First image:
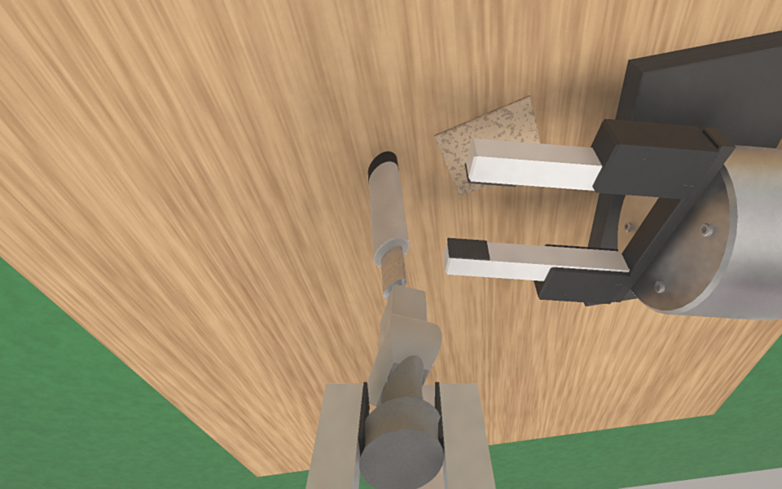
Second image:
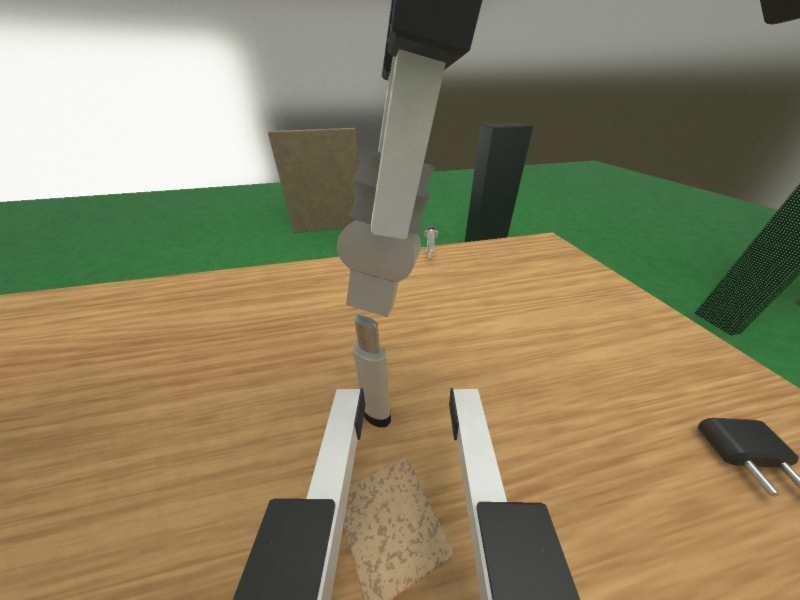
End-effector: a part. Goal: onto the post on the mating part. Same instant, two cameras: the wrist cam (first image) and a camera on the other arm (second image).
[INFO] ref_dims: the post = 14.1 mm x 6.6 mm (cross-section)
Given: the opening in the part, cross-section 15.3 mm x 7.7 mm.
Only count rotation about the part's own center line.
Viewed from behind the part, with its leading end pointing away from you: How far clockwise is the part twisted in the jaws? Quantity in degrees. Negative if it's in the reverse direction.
18

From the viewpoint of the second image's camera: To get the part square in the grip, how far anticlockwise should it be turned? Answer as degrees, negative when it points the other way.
18
